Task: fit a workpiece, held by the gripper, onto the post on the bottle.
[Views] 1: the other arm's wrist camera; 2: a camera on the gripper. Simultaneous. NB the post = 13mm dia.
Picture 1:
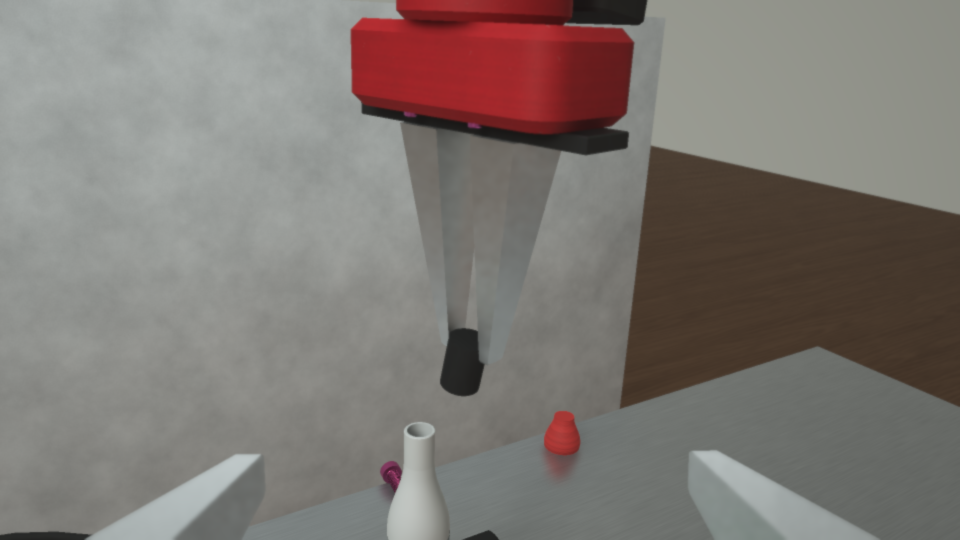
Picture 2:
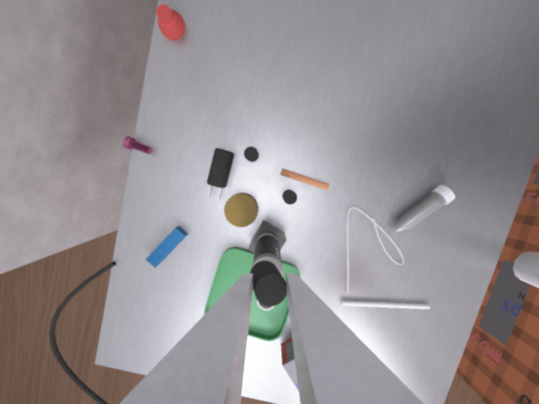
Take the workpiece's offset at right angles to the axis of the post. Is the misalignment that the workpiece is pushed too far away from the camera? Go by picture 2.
No
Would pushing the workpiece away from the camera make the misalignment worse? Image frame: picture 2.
No
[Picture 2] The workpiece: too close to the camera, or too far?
Too close
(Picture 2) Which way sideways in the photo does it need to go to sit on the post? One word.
right
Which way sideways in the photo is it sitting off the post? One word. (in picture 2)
left
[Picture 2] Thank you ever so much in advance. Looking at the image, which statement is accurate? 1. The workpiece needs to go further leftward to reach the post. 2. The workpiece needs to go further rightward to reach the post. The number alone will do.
2
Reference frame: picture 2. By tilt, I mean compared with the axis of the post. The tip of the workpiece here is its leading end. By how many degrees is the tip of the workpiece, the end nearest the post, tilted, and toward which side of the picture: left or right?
11° to the left
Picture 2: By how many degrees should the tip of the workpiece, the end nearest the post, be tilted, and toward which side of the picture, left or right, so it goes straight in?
11° to the right
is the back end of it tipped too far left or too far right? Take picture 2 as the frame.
right
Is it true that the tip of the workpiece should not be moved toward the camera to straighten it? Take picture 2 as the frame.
No
